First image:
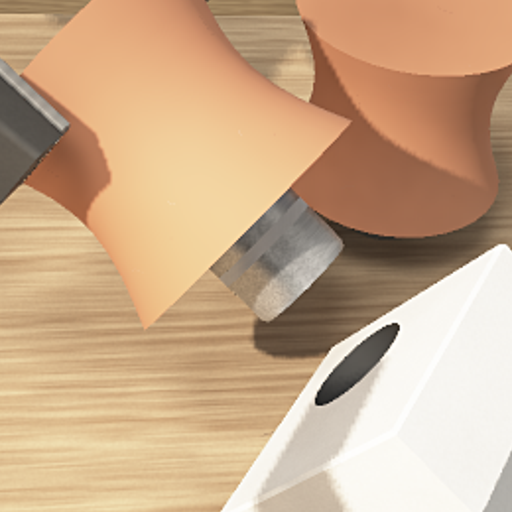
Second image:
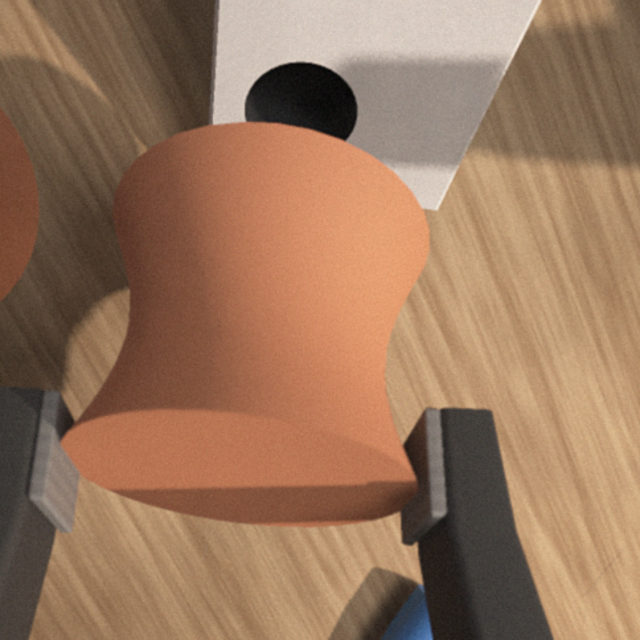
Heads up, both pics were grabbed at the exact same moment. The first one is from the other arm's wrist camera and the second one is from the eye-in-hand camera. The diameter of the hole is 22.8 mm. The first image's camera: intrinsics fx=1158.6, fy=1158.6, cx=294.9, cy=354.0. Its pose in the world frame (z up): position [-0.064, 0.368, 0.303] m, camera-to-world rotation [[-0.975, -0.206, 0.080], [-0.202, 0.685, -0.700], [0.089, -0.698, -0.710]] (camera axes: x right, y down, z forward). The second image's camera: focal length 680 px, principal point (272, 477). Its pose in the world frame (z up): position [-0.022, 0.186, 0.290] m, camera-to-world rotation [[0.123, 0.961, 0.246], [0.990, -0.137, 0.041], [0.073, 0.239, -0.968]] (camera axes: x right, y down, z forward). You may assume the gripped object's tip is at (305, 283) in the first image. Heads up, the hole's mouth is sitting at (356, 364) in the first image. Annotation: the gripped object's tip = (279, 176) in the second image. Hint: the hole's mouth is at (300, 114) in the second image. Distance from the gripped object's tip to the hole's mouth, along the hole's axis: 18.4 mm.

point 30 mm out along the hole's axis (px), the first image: (250, 255)
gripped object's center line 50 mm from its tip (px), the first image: (119, 97)
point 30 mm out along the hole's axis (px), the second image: (293, 234)
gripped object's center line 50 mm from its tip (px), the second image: (247, 422)
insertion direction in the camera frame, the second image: [0.06, -0.93, 0.36]
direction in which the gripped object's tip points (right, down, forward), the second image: [0.11, -0.95, 0.30]
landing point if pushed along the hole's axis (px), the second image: (284, 104)
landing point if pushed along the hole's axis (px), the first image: (369, 349)
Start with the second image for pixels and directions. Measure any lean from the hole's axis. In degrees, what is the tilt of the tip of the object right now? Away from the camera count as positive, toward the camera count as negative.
-3°
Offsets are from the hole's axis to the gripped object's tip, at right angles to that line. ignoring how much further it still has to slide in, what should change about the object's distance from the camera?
make it farther
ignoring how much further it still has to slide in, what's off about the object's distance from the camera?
it's too close
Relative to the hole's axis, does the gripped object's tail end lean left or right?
left
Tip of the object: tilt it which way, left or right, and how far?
3° to the left
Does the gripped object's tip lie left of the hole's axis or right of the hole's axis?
left
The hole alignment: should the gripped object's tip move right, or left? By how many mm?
right, 3.4 mm
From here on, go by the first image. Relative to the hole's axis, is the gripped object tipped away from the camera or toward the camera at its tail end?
away
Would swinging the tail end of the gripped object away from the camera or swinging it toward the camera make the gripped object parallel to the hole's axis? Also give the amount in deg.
toward, 4°
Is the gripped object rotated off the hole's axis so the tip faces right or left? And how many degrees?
right, 1°
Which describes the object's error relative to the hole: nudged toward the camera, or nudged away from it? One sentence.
It's nudged away from the camera.
